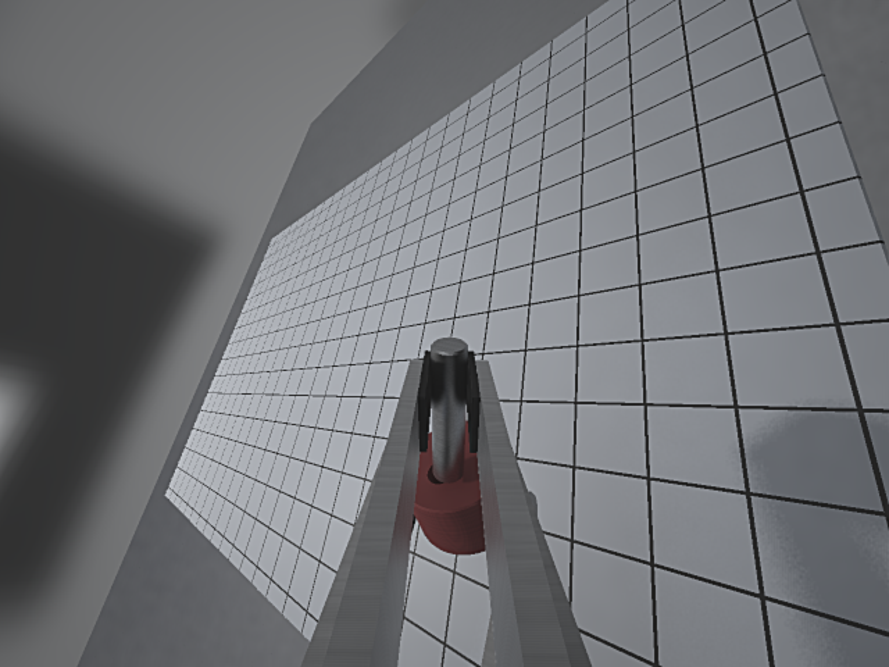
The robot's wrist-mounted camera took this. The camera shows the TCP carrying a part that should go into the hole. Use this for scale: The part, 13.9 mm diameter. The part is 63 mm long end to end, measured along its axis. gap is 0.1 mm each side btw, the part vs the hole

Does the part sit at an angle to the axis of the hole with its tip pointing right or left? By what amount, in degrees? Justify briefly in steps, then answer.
Tip at (448, 471)
50 mm back along its center line: (449, 375)
If it were straight, that would be at (410, 379)
The difference has a component of 36.5 px right
At about 2.6 px/mm, that's 36.5 / 2.6 = 14.0 mm
Its back end leans asin(14.0 / 50) = 16° that way, so its tip points left
=> left, 16 degrees
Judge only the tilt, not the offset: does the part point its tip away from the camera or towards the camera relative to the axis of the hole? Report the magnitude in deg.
away, 6 degrees
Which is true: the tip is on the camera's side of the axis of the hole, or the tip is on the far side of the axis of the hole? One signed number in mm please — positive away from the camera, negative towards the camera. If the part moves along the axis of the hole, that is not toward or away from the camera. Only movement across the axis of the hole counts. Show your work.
Tip at (448, 471), hole at (442, 471)
Gap along the axis ≈ 2.0 mm
Pushed straight in, it lands at (449, 474)
Its miss has a component of 6.7 px towards the camera
Scale that way ≈ 1.64 px/mm
Offset = 6.7 / 1.64 = 4.1 mm
=> -4.1
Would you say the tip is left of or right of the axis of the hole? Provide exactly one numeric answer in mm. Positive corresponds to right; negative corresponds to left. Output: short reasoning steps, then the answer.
Tip at (448, 471), hole at (442, 471)
Gap along the axis ≈ 2.0 mm
Pushed straight in, it lands at (449, 474)
Its miss has a component of 5.6 px right
Scale that way ≈ 2.24 px/mm
Offset = 5.6 / 2.24 = 2.5 mm
=> +2.5
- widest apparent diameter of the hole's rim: 31 px
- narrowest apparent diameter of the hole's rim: 22 px
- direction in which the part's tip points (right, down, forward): [0.00, 0.91, 0.42]
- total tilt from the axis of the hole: 17 degrees
